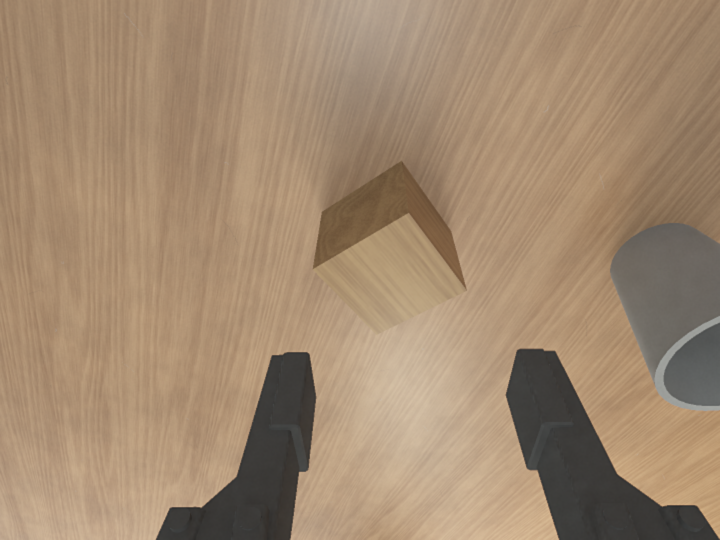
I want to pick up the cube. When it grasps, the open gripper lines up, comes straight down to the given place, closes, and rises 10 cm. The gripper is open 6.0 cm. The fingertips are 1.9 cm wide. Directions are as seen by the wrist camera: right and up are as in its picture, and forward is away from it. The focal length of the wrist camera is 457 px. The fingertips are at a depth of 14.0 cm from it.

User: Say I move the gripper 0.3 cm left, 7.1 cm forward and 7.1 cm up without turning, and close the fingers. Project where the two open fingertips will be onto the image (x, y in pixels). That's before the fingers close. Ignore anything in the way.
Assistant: [323, 187] and [453, 183]

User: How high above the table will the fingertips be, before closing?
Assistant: 0.9 cm

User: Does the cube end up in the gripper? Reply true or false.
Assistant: false

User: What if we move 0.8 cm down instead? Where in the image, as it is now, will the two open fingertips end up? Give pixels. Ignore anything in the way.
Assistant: [313, 400] and [510, 398]

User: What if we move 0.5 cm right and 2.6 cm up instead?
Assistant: [329, 292] and [526, 288]

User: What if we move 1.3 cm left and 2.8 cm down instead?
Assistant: [271, 465] and [468, 463]

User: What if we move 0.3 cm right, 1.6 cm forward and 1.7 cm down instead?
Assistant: [326, 414] and [503, 412]
